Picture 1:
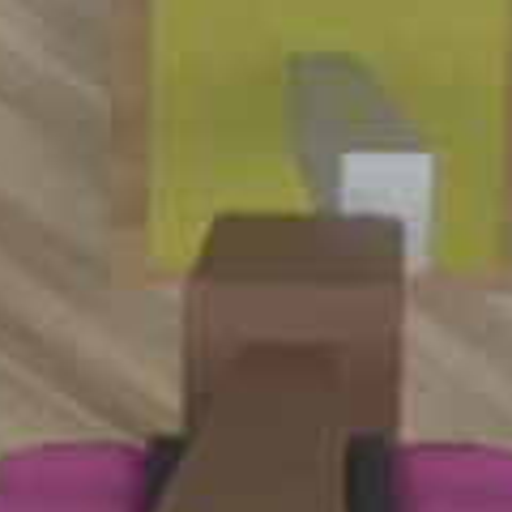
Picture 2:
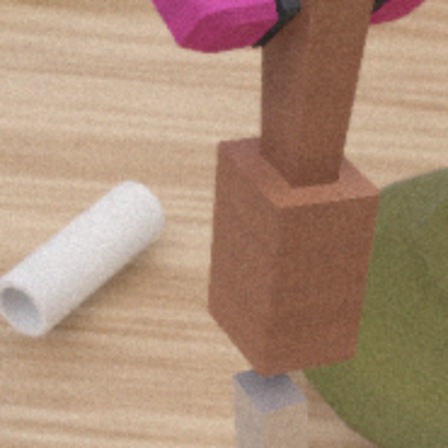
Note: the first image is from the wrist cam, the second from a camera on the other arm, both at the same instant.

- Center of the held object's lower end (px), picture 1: (306, 322)
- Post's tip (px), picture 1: (384, 213)
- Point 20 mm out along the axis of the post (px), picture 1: (432, 300)
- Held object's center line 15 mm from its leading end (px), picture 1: (293, 397)
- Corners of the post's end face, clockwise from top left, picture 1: (343, 153), (431, 154), (425, 272), (338, 271)
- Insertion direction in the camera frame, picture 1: [-0.05, -0.28, 0.96]
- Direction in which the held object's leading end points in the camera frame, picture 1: [0.08, -0.28, 0.96]
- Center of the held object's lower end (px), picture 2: (280, 335)
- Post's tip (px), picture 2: (269, 387)
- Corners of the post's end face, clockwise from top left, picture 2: (232, 374), (277, 361), (307, 400), (262, 414)
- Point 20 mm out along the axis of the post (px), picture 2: (264, 191)
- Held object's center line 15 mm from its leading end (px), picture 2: (296, 189)
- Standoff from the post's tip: 1 mm
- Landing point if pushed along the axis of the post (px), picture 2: (280, 341)
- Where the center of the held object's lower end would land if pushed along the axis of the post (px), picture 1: (305, 319)
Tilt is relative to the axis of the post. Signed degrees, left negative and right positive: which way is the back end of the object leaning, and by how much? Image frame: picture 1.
-7.1°
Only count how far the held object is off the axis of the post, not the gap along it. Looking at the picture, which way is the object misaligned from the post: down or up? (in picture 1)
Down
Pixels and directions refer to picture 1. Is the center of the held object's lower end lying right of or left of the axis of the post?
Left
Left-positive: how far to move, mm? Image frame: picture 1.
-4 mm
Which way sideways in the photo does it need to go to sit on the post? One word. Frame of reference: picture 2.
left
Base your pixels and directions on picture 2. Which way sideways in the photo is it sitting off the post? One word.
right
